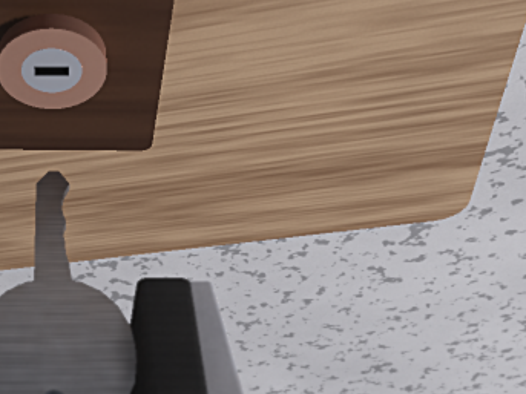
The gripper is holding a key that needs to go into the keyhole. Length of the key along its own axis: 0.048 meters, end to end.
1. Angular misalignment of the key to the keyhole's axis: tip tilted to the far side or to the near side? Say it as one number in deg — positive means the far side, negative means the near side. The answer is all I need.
0
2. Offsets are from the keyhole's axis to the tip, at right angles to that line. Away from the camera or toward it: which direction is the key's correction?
Toward the camera.
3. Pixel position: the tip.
(53, 174)
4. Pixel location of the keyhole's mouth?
(51, 71)
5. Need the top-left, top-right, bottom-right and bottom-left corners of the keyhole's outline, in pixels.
(34, 66), (69, 66), (69, 75), (34, 75)
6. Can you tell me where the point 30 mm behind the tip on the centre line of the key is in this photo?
(53, 324)
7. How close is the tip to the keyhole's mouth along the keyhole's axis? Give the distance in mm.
22 mm
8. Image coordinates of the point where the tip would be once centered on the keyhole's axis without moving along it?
(50, 153)
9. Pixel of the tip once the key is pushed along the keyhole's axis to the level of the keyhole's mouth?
(54, 91)
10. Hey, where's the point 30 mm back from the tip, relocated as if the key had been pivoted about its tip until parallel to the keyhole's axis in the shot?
(51, 324)
